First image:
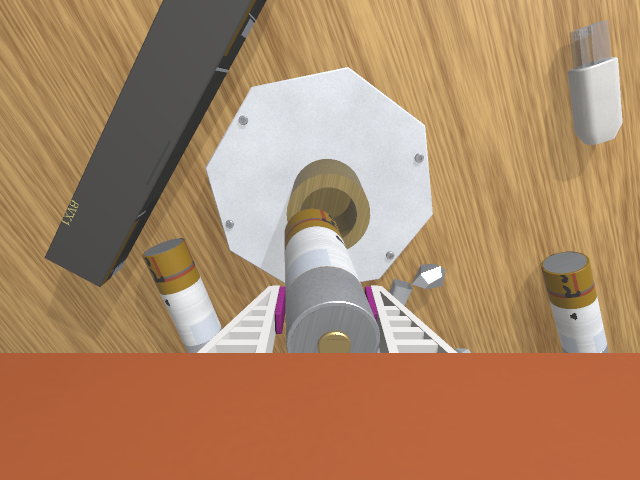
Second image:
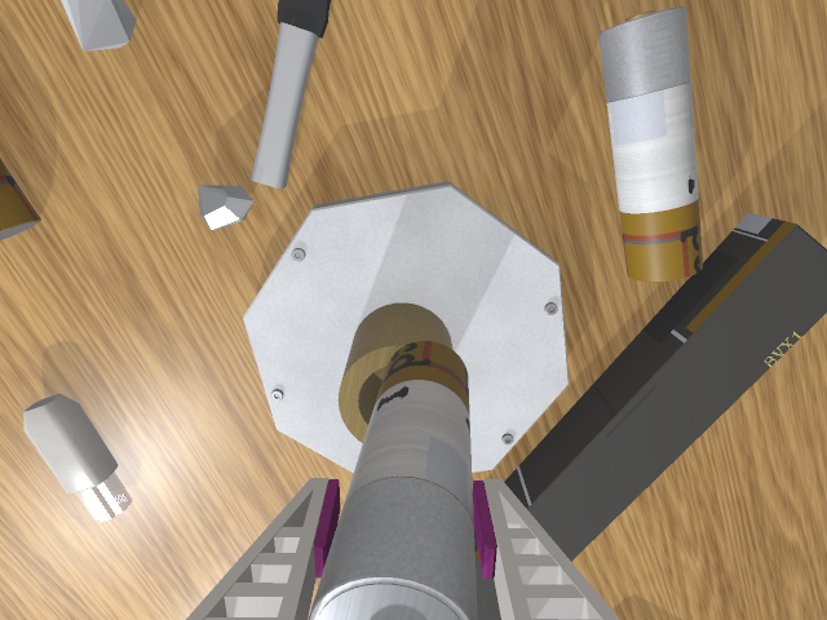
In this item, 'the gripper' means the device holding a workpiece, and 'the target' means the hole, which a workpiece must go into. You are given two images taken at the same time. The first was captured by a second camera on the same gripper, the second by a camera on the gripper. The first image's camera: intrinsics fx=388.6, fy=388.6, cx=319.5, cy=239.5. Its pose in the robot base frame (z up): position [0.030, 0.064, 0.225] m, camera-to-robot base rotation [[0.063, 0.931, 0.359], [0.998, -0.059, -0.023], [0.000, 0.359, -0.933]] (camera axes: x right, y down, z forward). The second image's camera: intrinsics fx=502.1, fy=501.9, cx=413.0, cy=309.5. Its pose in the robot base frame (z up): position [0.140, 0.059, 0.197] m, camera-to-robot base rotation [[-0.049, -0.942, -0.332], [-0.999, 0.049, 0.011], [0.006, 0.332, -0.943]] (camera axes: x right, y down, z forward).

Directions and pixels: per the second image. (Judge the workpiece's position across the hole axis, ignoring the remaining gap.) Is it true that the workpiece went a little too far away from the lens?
No
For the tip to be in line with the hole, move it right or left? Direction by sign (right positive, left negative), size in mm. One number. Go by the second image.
-6.7
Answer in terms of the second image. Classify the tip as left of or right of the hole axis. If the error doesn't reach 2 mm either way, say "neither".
Right
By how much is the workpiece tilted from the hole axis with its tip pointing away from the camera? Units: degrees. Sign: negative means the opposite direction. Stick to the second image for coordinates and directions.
0
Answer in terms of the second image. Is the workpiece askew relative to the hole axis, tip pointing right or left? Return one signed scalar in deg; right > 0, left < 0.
5
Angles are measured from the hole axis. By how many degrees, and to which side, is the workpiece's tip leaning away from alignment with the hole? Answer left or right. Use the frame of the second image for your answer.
5 degrees, right
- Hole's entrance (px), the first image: (328, 215)
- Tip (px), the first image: (311, 234)
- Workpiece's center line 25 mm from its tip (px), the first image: (316, 260)
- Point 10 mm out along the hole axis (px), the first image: (329, 223)
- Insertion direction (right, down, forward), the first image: [0.00, -0.36, 0.93]
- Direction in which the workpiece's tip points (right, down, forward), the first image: [-0.09, -0.36, 0.93]
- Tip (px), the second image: (426, 378)
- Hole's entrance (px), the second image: (400, 402)
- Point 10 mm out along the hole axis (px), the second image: (399, 423)
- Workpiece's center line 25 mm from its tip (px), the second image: (419, 434)
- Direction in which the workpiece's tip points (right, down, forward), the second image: [0.09, -0.33, 0.94]
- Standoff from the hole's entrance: 1.0 mm
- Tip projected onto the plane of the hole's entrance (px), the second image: (426, 376)
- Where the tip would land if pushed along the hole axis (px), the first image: (311, 233)
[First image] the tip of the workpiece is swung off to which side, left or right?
left
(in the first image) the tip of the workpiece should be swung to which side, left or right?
right
